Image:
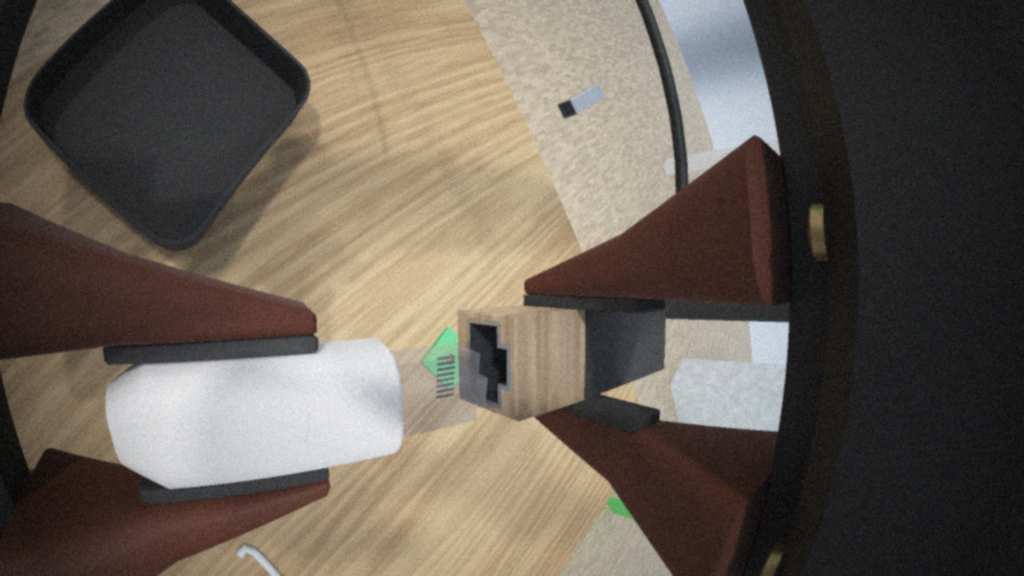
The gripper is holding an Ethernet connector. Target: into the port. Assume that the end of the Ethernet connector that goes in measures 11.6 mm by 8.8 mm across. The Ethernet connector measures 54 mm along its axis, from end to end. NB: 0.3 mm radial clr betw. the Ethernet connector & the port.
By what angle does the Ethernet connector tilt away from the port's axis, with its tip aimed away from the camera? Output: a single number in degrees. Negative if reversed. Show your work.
If it were straight, the Ethernet connector would be seen about 57° from end-on
It's seen about 57° from end-on
Its rear end leans 57 - 57 = 0°
Answer: 0
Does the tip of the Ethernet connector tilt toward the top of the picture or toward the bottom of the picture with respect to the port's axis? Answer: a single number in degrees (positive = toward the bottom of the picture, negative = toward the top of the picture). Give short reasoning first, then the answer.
Tip at [467, 381]
50 mm back along its center line: [143, 421]
If it were straight, that would be at [143, 421]
The difference has a component of 0.0 px toward the top of the picture
At about 8.11 px/mm, that's 0.0 / 8.11 = 0.0 mm
Its rear end leans asin(0.0 / 50) = 0° that way
Answer: 0
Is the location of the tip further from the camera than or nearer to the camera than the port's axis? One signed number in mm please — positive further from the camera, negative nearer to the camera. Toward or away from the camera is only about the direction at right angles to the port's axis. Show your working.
Tip at [467, 381], port at [483, 362]
Gap along the axis ≈ 1.0 mm
Pushed straight in, it lands at [472, 380]
Its miss has a component of 14.4 px further from the camera
Scale that way ≈ 3.48 px/mm
Offset = 14.4 / 3.48 = 4.1 mm
Answer: 4.1
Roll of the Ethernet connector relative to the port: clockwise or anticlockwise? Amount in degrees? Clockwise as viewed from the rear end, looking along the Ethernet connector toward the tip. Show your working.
Across its tip, its midline runs from [465, 412] to [469, 347]
Matched to the port, that would run from [468, 413] to [466, 347]
So it's rolled about 8° clockwise
Answer: 8 degrees clockwise
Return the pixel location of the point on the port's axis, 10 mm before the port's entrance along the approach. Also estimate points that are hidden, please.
[428, 370]
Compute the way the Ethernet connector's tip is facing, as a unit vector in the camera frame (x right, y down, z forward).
[0.75, -0.02, 0.66]
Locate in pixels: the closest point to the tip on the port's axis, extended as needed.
[478, 363]
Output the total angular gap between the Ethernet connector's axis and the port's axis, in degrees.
0
